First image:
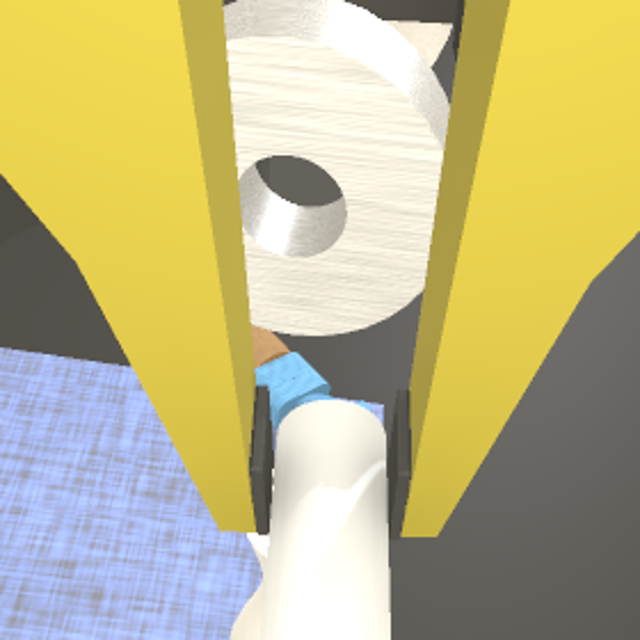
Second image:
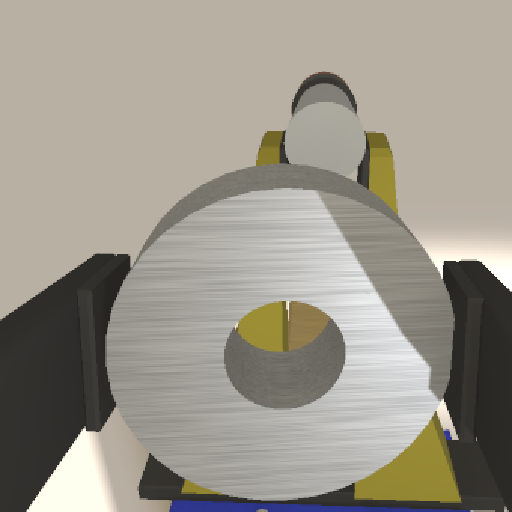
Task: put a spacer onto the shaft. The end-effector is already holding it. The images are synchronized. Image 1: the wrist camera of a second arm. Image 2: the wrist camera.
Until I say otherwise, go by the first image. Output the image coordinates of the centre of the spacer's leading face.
[290, 208]
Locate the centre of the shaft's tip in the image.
[331, 439]
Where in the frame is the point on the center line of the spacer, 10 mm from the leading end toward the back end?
[301, 174]
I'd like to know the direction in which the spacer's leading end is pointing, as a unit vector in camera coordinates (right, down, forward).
[-0.12, 0.78, -0.61]
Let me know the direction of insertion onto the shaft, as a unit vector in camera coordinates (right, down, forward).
[0.00, 0.78, -0.62]
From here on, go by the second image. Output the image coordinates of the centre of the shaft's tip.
[325, 143]
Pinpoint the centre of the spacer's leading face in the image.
[281, 306]
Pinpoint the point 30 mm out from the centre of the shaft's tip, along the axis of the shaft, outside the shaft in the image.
[326, 177]
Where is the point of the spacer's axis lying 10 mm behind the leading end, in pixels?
[283, 338]
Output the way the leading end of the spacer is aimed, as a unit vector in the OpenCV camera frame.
[-0.08, -0.23, 0.97]
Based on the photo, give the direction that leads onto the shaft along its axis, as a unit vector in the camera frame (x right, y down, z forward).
[0.04, -0.22, 0.98]
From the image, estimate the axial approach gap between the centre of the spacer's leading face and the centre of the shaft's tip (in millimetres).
26 mm
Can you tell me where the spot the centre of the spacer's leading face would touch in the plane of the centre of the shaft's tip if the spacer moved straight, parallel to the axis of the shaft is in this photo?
[290, 249]
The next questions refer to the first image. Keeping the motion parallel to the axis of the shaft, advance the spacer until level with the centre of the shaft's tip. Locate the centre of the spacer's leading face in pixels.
[281, 315]
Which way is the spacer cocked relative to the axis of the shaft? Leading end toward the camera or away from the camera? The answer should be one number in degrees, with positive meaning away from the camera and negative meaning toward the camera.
1
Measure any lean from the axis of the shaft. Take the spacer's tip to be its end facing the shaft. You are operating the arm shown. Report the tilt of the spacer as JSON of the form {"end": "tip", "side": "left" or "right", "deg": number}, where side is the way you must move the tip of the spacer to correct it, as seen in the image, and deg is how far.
{"end": "tip", "side": "right", "deg": 7}
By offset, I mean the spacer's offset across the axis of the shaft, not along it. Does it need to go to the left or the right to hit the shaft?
right
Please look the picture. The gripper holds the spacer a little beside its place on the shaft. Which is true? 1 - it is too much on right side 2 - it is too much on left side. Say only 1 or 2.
2
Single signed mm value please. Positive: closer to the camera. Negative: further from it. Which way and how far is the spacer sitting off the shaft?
24
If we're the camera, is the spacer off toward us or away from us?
toward us
